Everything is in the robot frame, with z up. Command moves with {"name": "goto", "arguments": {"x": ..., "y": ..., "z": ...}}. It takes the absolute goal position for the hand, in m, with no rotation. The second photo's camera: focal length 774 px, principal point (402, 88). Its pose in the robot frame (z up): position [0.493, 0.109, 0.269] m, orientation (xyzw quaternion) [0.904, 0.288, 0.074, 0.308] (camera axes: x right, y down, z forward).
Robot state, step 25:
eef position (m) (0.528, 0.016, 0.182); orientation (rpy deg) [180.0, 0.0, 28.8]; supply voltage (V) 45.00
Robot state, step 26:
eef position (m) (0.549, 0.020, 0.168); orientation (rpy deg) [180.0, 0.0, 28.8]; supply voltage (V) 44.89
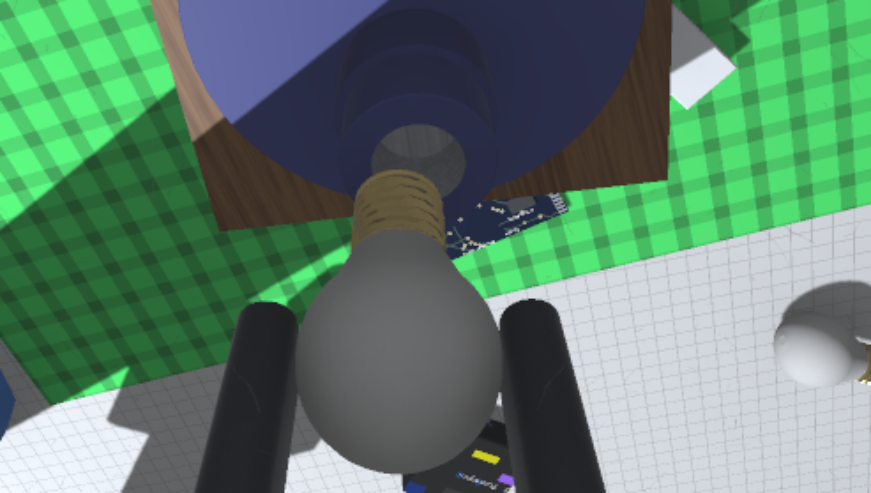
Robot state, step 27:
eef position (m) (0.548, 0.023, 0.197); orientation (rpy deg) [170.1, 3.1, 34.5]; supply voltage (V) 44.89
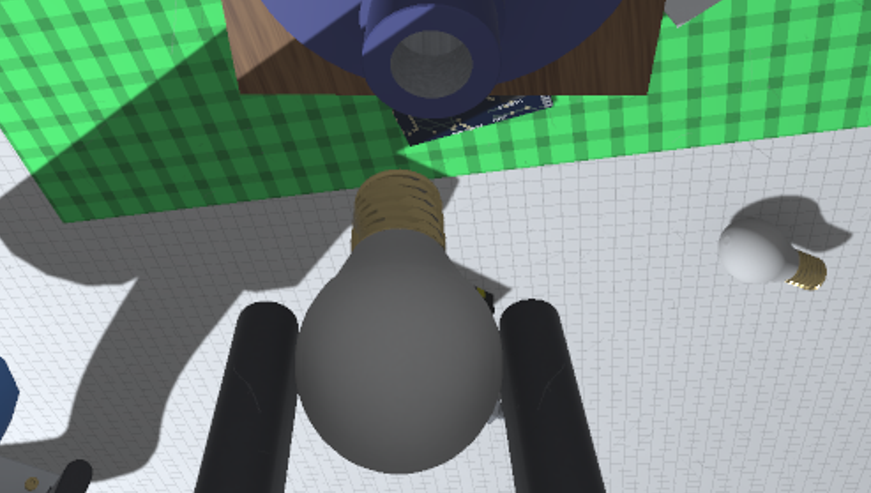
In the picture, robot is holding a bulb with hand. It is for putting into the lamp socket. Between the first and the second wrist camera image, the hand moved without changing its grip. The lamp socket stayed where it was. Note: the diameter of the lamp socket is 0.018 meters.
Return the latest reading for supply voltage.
44.89 V
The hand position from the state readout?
(0.548, 0.023, 0.197)
